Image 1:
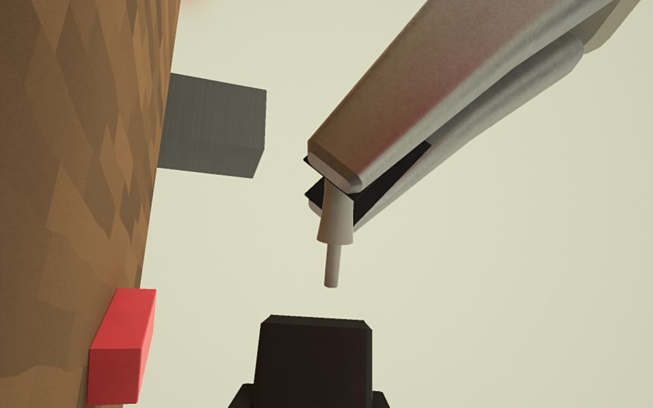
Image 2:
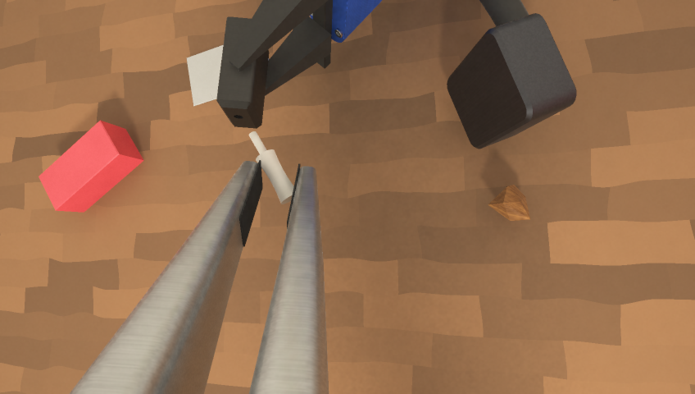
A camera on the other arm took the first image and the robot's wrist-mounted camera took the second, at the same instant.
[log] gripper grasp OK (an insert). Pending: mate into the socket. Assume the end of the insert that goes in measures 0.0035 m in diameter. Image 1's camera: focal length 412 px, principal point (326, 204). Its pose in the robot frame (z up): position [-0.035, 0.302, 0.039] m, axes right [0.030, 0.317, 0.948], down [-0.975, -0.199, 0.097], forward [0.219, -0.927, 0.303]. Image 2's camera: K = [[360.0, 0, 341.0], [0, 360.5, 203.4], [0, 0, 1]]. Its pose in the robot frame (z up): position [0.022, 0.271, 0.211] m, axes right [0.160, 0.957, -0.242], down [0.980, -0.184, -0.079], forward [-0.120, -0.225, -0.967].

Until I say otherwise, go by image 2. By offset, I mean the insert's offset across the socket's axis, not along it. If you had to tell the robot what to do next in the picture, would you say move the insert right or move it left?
I'd say move it left.
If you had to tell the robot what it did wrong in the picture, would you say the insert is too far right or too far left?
I'd say it's too far right.
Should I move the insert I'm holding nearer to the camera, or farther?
I should move it farther.
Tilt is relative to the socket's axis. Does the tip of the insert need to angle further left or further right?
Further right
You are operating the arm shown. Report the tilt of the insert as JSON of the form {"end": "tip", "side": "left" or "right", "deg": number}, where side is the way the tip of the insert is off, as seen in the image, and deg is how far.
{"end": "tip", "side": "left", "deg": 33}
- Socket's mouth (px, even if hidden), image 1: (324, 321)
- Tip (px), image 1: (330, 285)
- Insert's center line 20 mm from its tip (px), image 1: (338, 205)
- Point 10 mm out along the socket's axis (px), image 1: (326, 282)
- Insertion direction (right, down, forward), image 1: [-0.05, 0.90, -0.43]
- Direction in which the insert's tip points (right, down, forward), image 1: [-0.08, 0.98, 0.15]
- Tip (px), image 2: (252, 133)
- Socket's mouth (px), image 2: (238, 116)
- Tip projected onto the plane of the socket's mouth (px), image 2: (254, 117)
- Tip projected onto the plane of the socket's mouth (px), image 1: (329, 316)
